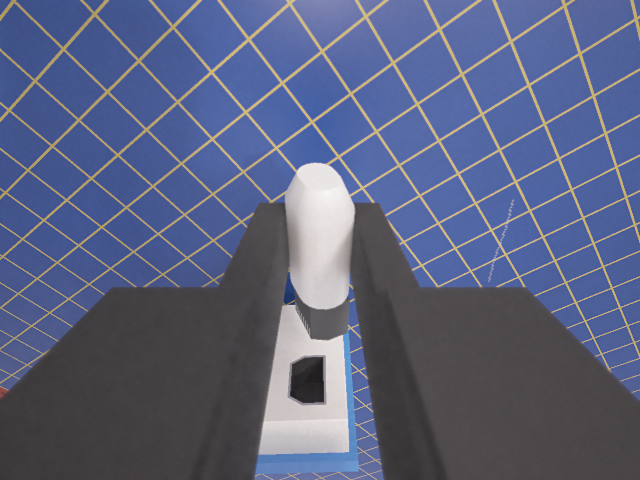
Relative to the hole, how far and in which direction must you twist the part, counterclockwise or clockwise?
Twist it 25° clockwise.
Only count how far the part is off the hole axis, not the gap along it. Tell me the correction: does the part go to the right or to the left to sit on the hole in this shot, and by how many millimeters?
To the left, 5.2 millimeters
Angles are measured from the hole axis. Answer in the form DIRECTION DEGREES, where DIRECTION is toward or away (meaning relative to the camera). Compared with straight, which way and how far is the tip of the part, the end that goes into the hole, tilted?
away 5
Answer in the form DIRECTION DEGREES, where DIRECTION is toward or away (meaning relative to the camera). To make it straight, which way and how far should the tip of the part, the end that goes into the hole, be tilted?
toward 5
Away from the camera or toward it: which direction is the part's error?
Away from the camera.
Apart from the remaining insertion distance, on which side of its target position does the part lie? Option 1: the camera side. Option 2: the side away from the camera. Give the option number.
2
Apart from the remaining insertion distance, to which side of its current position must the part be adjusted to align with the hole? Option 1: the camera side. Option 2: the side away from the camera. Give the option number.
1
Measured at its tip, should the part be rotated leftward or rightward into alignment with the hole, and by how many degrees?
Rightward, 3°
